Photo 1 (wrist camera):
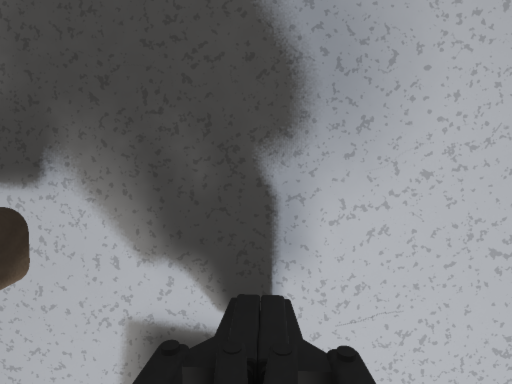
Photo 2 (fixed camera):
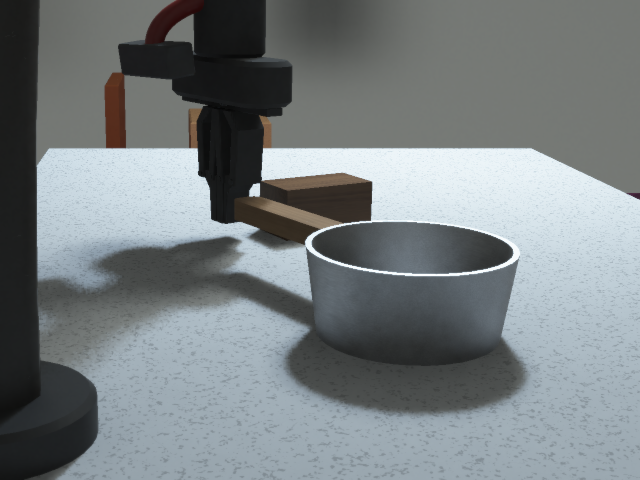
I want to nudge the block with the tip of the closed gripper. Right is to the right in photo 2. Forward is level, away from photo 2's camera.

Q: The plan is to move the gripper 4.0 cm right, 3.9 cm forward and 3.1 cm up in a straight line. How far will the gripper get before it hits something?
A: About 2.4 cm
